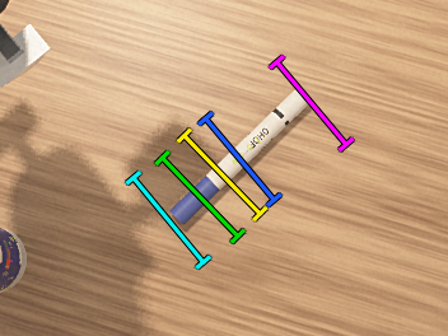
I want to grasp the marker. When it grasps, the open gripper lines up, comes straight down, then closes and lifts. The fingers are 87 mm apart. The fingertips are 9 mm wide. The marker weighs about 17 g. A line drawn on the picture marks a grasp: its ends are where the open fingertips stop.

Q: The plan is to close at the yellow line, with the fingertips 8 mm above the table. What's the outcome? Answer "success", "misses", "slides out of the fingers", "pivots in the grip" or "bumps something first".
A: success
